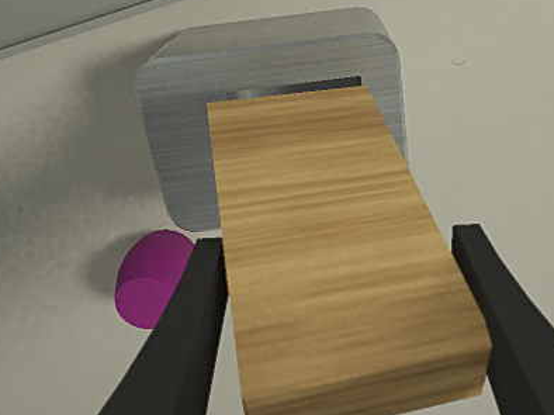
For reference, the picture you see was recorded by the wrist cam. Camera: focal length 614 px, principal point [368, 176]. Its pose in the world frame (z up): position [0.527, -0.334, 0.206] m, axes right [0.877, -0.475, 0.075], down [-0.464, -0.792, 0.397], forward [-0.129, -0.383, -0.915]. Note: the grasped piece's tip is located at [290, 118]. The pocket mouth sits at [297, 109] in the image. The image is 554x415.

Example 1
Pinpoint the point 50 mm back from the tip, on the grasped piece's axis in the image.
[340, 288]
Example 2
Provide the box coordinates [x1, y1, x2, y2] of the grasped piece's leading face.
[208, 86, 364, 149]
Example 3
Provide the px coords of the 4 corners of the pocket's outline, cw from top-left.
[226, 92], [360, 75], [366, 125], [236, 142]
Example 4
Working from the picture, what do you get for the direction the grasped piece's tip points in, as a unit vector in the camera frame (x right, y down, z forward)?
[-0.26, -0.62, 0.74]
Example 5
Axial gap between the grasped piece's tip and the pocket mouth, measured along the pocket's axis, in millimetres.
28.2 mm
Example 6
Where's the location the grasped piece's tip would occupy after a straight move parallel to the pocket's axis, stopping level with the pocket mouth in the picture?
[294, 84]
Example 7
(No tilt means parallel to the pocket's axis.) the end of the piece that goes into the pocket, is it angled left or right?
left
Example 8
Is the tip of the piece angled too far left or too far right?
Too far left
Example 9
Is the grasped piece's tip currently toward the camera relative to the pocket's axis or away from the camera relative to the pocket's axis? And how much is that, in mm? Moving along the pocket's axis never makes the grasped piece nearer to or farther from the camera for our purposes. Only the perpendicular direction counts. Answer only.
toward, 6.6 mm
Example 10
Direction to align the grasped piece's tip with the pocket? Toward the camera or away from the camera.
away
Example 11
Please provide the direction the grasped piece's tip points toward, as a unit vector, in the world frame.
[-0.04, 0.33, -0.94]
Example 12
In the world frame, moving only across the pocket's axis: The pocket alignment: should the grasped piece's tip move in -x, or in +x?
-x
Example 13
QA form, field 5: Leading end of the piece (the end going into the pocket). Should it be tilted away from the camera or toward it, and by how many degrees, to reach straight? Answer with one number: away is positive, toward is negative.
14°
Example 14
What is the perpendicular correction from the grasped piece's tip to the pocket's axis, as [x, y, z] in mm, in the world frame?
[-2.7, -6.2, 0.0]
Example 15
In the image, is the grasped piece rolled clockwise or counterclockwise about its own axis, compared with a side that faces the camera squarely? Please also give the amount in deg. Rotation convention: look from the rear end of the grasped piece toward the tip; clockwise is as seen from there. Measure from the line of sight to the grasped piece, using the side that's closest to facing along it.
clockwise, 11 deg
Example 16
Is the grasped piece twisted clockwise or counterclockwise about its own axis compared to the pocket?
clockwise
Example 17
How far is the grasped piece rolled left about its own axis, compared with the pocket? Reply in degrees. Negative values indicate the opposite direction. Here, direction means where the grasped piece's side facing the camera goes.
-5
